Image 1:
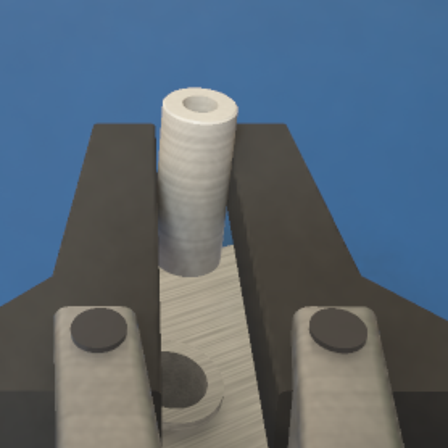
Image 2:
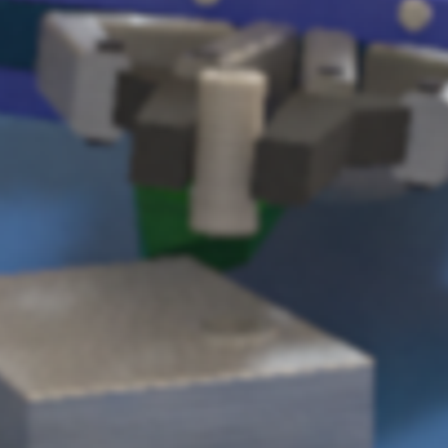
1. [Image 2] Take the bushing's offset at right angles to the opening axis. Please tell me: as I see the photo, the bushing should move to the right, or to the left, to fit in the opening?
To the right
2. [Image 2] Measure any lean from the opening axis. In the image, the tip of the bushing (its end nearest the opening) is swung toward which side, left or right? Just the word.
left
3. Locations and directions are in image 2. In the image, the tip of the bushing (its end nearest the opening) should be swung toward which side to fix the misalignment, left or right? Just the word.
right
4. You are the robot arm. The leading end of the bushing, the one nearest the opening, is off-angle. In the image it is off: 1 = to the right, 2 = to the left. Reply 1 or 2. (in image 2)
2
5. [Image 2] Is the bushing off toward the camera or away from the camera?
toward the camera
